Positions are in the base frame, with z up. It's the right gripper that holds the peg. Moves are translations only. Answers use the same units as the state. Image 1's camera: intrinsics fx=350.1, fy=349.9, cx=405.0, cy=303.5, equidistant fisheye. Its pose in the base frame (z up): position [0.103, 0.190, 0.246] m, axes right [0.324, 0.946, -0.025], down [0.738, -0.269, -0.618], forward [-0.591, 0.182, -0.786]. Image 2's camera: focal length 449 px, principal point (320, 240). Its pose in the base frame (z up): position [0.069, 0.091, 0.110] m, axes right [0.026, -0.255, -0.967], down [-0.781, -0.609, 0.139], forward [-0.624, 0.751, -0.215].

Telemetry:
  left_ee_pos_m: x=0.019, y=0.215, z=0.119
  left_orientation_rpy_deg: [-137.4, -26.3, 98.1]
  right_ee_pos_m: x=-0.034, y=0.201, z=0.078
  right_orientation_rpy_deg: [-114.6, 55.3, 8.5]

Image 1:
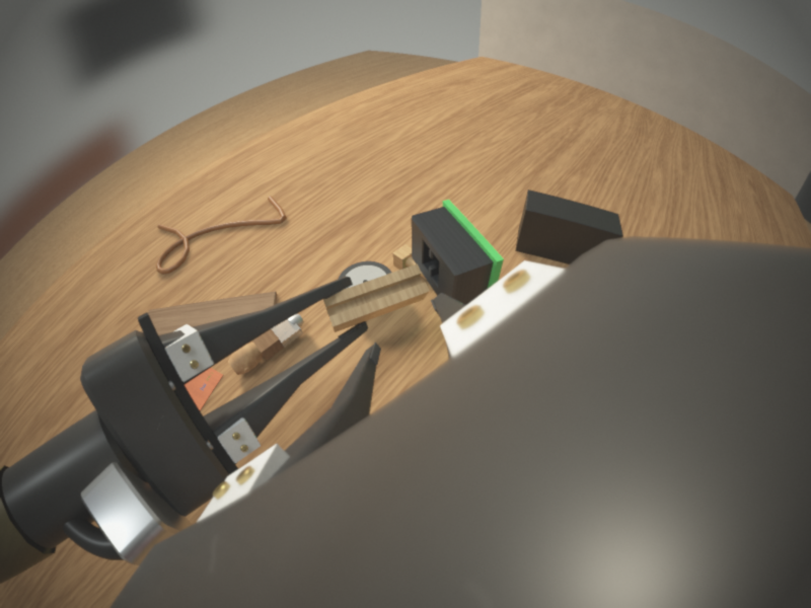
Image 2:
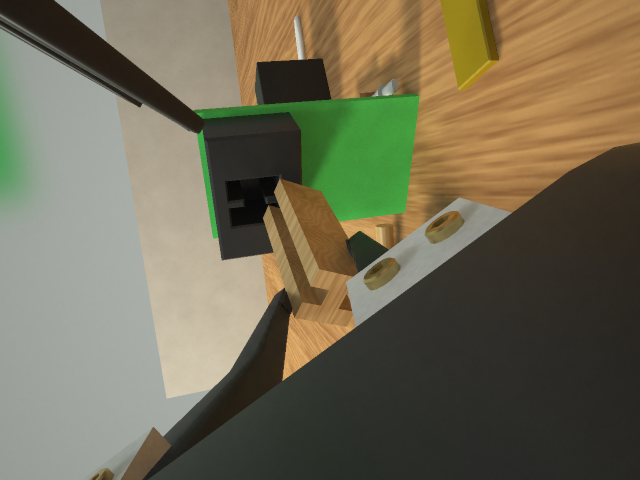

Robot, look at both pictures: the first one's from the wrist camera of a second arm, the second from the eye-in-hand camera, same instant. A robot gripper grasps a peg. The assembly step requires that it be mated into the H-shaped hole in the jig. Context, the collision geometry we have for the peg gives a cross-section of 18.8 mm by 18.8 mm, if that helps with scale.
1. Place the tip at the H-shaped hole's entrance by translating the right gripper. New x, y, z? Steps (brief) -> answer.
Now at x=-0.034, y=0.201, z=0.078
Move by x=-0.001, y=0.007, z=0.014
x: -0.034 - 0.001 = -0.035
y: 0.201 + 0.007 = 0.208
z: 0.078 + 0.014 = 0.092
=> x=-0.035, y=0.208, z=0.092

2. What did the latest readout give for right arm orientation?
[-114.6, 55.3, 8.5]
